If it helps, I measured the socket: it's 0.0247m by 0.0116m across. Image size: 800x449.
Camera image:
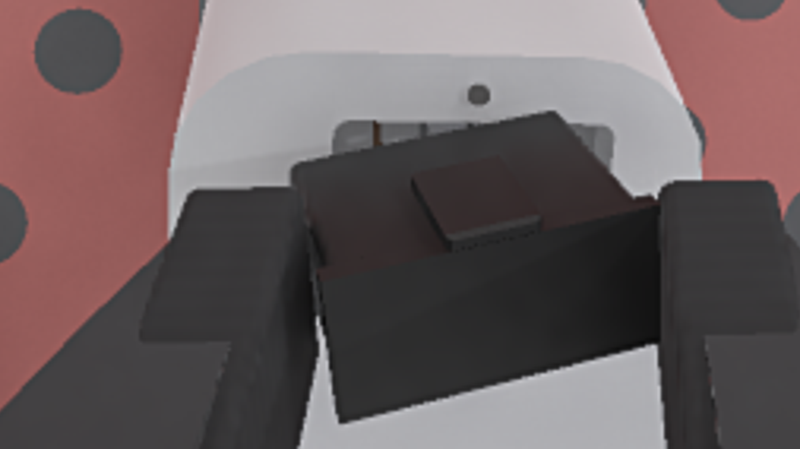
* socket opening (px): [472, 181]
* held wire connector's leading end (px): [433, 192]
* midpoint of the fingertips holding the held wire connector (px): [484, 271]
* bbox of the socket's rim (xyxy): [328, 120, 616, 238]
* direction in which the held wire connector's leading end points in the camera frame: [-0.31, -0.22, 0.92]
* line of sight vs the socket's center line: 31°
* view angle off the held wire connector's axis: 28°
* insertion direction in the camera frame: [-0.12, -0.34, 0.93]
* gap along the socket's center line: 2.9 mm
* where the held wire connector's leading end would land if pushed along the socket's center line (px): [431, 175]
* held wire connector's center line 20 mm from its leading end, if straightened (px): [446, 334]
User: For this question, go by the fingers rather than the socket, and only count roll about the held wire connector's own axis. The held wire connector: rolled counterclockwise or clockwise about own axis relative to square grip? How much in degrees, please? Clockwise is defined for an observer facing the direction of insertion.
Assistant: counterclockwise, 4°
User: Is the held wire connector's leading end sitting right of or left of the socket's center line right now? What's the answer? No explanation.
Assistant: left
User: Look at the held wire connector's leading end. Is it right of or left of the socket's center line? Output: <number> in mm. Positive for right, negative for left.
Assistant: -3.5
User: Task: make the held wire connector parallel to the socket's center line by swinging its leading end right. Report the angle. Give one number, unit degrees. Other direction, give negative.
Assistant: 11
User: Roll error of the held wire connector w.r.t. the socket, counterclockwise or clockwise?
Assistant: counterclockwise
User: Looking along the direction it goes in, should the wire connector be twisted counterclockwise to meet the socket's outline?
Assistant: No.
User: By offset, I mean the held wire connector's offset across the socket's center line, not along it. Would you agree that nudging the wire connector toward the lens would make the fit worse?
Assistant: Yes
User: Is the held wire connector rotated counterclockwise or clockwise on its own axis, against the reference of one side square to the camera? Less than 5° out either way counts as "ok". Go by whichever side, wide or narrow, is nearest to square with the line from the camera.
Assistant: clockwise
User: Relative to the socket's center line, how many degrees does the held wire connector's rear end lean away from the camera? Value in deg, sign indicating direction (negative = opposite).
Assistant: -6
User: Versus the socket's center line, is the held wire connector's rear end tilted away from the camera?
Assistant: no
